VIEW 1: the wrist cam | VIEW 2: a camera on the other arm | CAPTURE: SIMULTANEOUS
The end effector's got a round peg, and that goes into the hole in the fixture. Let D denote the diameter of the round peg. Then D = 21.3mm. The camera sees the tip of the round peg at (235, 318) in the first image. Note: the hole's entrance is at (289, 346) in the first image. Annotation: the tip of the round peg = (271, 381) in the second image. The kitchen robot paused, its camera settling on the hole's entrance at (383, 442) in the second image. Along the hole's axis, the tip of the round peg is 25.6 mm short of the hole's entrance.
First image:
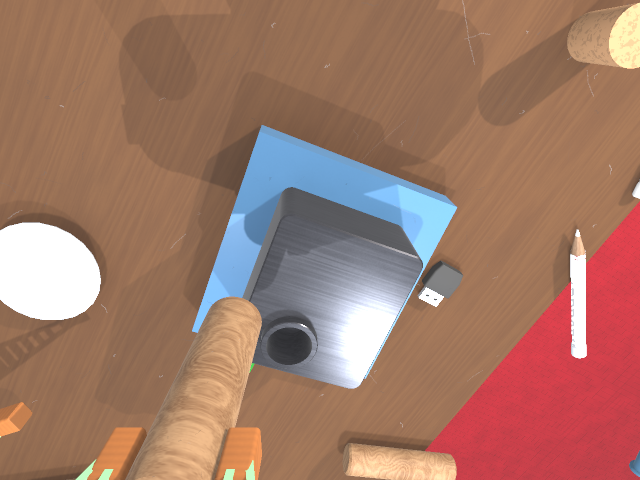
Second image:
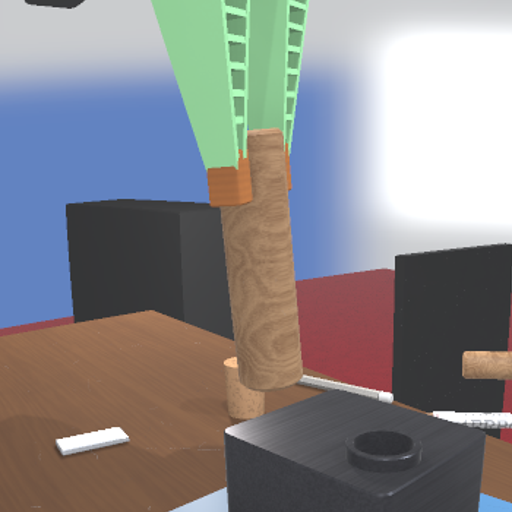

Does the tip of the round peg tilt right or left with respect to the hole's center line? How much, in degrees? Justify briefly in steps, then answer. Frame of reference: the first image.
Tip at (235, 318)
50 mm back along its center line: (200, 411)
If it were straight, that would be at (214, 416)
The difference has a component of 14.5 px left
At about 3.56 px/mm, that's 14.5 / 3.56 = 4.1 mm
Its rear end leans asin(4.1 / 50) = 5° that way, so its tip points right
Final answer: right, 5 deg

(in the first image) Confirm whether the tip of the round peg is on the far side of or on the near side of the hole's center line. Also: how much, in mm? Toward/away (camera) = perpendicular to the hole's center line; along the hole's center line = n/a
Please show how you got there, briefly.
The first image: tip at (235, 318), hole at (289, 346)
The second image: tip at (271, 381), hole at (383, 442)
Let g be the gap along the axis, d the offset away from the first image's camera, and s the offset to the right in the first image
s ≈ -24.1 mm
In the first image it looks -10.9 mm out along the axis: 0.6 g + 0.79 d + 0.07 s = -10.9
In the second image it looks 19.1 mm out along the axis: 0.91 g - 0.15 d + 0.37 s = 19.1
Solving: g = 25.7 mm, d = -31.1 mm
Final answer: near side, 31.1 mm

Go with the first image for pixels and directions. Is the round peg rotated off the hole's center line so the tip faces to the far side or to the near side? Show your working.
If it were straight, the round peg would be seen about 34° from end-on
It's seen about 33° from end-on
Its rear end leans 34 - 33 = 1° to the near side, so its tip points to the far side
Final answer: far side

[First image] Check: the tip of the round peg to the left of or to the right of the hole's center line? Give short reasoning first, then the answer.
Tip at (235, 318), hole at (289, 346)
Gap along the axis ≈ 25.6 mm
Pushed straight in, it lands at (241, 286)
Its miss has a component of 52.6 px left
Scale that way ≈ 2.18 px/mm
Offset = 52.6 / 2.18 = 24.1 mm
Final answer: left
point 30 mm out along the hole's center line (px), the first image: (288, 391)
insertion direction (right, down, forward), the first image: [-0.08, -0.40, 0.91]
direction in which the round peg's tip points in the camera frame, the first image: [0.00, -0.36, 0.93]
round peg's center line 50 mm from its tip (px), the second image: (257, 232)
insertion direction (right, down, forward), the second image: [0.01, 0.96, 0.28]
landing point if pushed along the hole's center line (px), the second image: (273, 451)

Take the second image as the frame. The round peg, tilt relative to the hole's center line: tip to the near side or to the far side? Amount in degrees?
far side, 3 deg
